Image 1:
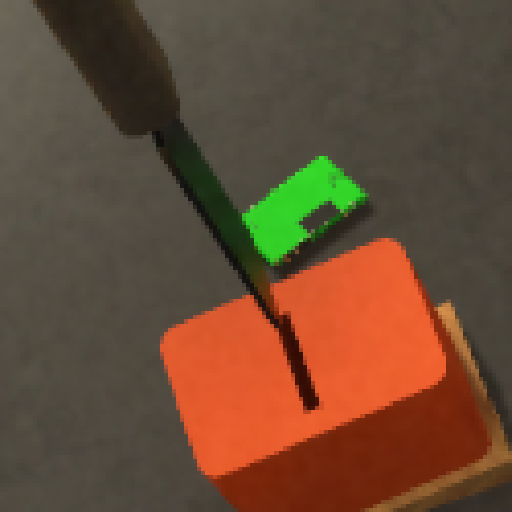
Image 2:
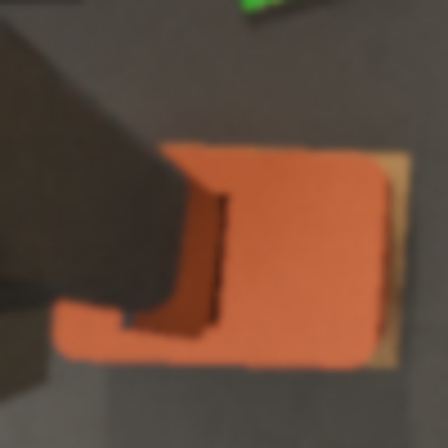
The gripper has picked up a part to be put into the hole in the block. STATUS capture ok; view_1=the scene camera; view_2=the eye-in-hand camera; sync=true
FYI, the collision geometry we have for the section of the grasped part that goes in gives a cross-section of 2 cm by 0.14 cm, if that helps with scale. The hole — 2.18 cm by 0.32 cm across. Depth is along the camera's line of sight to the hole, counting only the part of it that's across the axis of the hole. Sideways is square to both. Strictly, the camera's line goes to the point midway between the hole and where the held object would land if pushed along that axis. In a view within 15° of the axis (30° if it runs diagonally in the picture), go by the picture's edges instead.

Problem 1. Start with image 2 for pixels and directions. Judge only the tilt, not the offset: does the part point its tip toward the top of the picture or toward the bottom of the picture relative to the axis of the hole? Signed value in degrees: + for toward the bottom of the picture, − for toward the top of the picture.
4.5

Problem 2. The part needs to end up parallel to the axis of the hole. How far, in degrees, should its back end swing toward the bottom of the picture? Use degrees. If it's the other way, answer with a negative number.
4.5

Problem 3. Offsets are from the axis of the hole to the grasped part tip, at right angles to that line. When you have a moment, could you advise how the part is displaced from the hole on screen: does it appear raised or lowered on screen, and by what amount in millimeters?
Lowered, 1.3 mm

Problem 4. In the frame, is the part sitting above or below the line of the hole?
Below
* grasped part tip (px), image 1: [271, 295]
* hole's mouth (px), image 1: [296, 362]
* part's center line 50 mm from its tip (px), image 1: [170, 135]
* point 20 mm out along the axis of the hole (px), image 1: [264, 316]
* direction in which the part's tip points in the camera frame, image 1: [0.20, 0.47, 0.86]
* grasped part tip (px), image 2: [212, 271]
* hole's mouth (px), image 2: [214, 260]
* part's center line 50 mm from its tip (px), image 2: [153, 243]
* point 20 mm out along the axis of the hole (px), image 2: [195, 261]
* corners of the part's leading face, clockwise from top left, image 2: [216, 217], [221, 217], [208, 326], [203, 326]
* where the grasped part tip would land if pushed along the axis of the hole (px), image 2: [236, 269]
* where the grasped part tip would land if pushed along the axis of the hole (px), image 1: [316, 359]

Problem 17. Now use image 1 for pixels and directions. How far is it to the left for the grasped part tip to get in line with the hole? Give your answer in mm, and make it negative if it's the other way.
3.2

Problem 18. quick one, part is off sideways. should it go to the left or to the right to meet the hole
to the left
